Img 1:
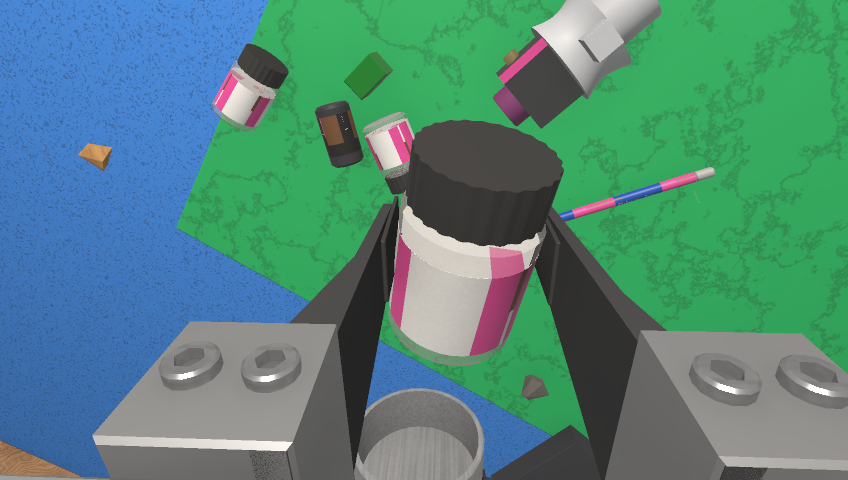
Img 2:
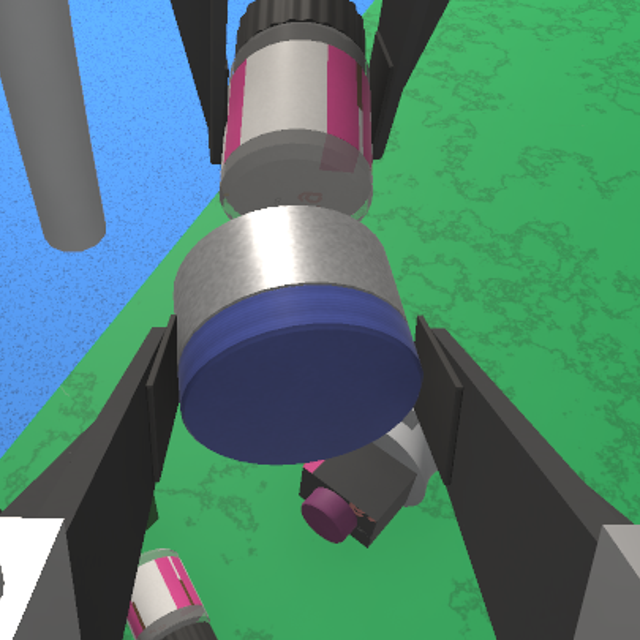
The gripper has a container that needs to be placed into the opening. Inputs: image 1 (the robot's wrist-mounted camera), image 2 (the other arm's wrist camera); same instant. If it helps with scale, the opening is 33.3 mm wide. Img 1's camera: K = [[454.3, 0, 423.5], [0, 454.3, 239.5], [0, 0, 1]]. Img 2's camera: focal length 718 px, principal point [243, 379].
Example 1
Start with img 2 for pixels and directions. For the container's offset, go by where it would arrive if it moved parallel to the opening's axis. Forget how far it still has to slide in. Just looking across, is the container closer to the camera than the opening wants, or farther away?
farther away
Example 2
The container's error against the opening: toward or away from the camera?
Away
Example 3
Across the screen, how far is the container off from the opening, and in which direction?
6 mm to the right
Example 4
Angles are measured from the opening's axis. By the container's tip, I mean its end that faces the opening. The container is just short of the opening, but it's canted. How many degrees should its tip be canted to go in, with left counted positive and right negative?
-11.0°
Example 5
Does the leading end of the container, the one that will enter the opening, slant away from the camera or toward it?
away
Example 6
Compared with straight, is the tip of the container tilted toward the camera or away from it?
The tip is tilted 9.1° away from the camera.
